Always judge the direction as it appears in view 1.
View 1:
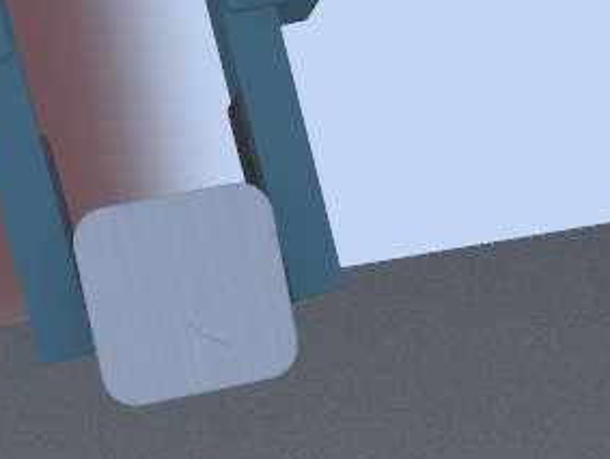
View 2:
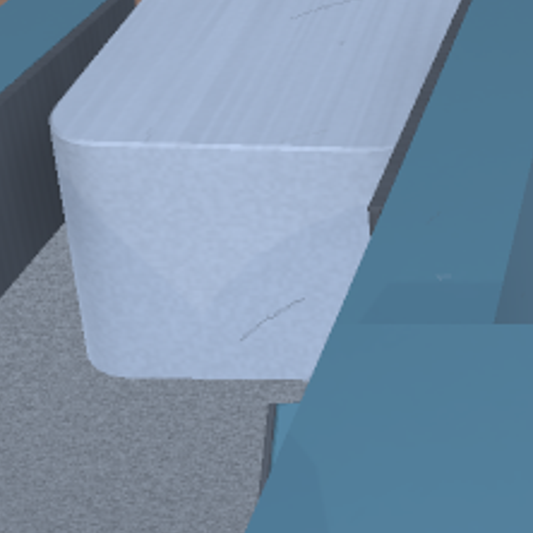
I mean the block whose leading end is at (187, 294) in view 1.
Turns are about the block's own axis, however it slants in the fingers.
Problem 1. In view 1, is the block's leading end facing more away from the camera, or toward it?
Toward

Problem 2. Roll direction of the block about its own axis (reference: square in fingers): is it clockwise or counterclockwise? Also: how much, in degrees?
Clockwise, 3 degrees

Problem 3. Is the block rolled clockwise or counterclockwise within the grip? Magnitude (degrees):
Clockwise, 3 degrees
